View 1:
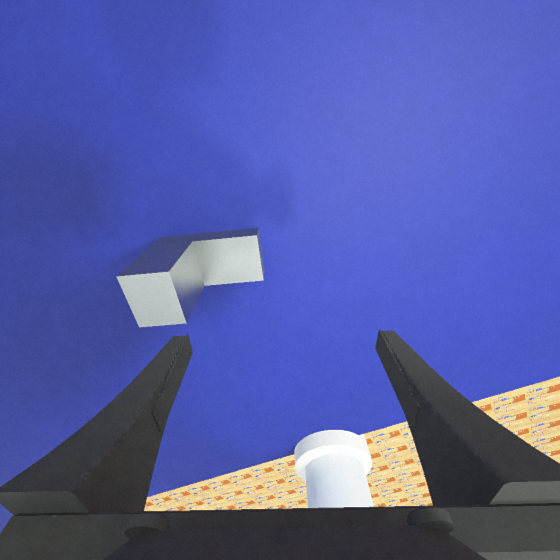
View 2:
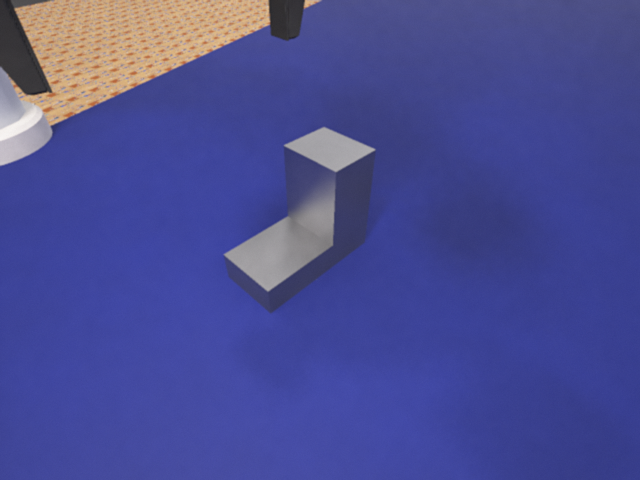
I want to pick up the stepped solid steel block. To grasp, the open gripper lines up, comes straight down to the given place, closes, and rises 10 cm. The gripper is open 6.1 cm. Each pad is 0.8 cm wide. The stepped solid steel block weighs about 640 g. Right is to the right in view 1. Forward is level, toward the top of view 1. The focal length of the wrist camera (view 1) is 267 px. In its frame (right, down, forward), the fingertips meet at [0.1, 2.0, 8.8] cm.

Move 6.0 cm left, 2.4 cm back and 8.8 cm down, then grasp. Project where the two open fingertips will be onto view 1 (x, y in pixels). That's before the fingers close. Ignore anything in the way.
[143, 279] and [235, 276]

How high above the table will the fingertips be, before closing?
3.0 cm

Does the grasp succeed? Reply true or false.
true
